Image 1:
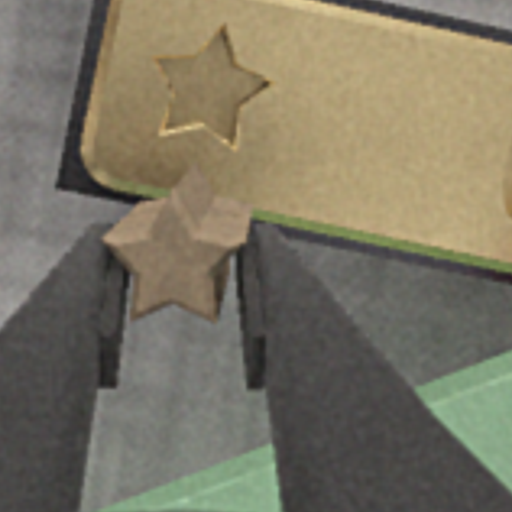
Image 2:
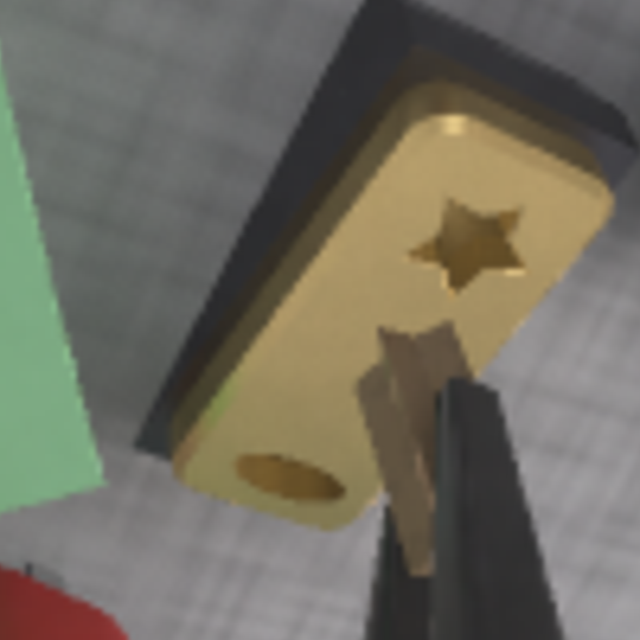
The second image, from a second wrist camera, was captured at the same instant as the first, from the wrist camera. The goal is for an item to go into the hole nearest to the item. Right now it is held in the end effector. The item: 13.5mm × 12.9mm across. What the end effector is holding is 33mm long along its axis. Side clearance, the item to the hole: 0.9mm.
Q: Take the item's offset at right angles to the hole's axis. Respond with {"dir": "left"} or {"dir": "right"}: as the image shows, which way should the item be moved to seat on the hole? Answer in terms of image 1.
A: {"dir": "right"}

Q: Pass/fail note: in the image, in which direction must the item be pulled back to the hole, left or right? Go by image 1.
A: Right

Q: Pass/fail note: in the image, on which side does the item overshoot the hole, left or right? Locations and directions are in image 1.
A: Left

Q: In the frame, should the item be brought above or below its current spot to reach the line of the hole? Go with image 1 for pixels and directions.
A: Above

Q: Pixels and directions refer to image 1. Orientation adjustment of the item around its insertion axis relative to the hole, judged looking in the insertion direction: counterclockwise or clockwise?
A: clockwise

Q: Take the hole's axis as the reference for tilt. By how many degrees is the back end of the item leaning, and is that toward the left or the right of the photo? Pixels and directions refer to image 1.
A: 7°, toward the left.

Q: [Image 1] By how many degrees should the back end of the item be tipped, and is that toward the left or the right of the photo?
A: 7°, toward the right.
